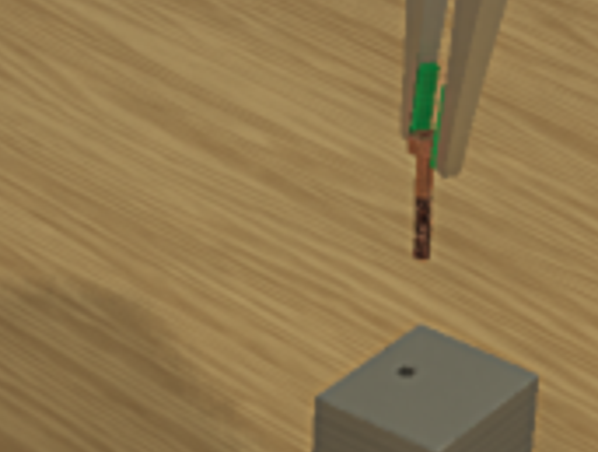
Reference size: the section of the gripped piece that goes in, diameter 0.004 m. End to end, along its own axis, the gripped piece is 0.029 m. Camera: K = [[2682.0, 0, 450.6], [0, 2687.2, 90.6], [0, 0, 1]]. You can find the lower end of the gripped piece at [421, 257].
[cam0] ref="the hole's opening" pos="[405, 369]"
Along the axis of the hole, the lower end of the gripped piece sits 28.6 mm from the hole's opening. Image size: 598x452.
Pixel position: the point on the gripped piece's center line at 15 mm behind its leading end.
[423, 193]

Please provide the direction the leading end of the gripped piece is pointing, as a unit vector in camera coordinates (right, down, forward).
[-0.03, 0.94, 0.33]

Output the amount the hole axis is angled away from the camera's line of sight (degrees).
57

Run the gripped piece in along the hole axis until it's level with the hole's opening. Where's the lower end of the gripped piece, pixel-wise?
[414, 366]

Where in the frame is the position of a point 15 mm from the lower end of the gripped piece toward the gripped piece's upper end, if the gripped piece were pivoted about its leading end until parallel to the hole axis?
[425, 198]

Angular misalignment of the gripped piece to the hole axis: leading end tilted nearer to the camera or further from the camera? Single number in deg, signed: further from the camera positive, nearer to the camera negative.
-8
